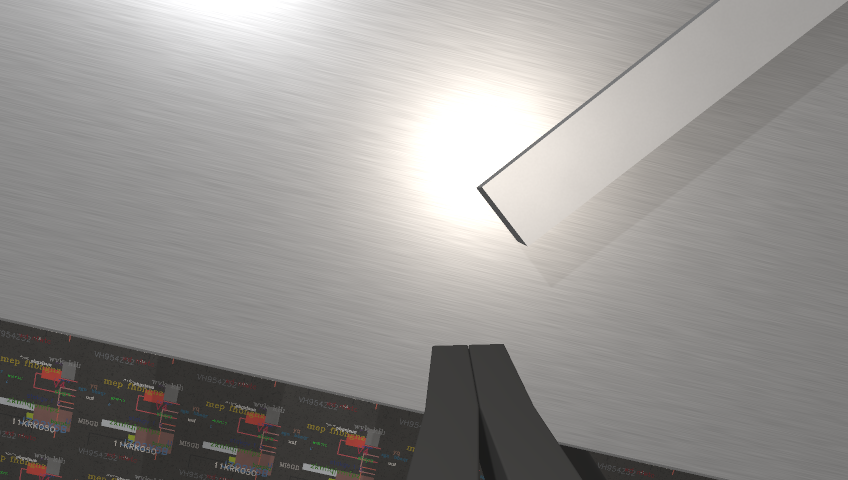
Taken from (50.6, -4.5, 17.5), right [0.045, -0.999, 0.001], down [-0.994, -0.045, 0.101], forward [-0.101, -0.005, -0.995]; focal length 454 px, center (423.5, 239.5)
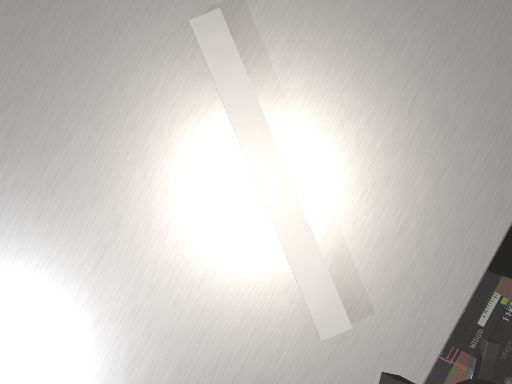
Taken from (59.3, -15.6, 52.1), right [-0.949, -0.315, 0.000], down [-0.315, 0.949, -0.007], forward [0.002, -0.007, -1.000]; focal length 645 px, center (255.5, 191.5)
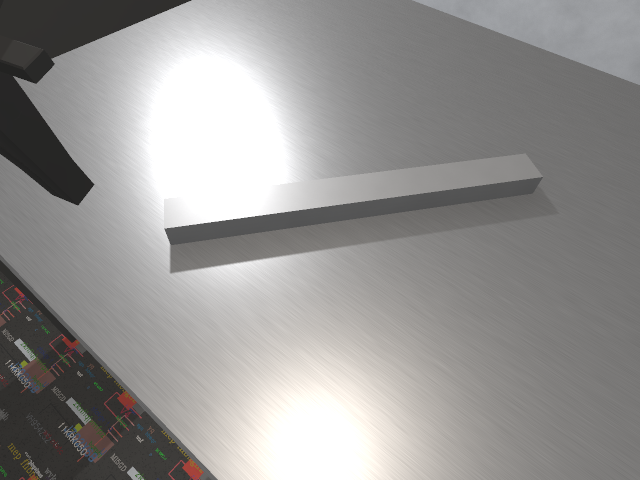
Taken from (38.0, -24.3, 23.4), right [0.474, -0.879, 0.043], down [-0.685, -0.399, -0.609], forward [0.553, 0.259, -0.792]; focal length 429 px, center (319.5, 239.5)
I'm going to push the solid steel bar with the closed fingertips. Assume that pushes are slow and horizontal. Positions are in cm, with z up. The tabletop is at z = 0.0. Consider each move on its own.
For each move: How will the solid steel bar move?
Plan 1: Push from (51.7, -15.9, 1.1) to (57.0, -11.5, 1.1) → It slides, and turns clockwise by about 20° (seen from above).
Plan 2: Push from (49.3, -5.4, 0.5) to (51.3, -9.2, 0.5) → It slides along with almost no turn.
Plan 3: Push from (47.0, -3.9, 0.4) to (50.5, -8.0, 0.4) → It slides along with almost no turn.
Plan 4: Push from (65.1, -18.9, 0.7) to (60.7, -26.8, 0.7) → It slides, and turns clockwise by about 25° (seen from above).
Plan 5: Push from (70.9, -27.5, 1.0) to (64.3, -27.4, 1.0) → It slides, and turns clockwise by about 15° (seen from above).
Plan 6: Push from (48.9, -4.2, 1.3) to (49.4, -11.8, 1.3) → It slides, and turns counterclockwise by about 10° (seen from above).
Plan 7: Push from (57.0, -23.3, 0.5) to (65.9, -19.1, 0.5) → It slides, and turns counterclockwise by about 25° (seen from above).
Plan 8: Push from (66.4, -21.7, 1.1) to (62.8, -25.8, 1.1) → It slides, and turns clockwise by about 15° (seen from above).
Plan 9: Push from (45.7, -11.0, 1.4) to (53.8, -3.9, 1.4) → It slides, and turns clockwise by about 20° (seen from above).
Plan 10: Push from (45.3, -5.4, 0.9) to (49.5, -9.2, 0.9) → It slides along with almost no turn.
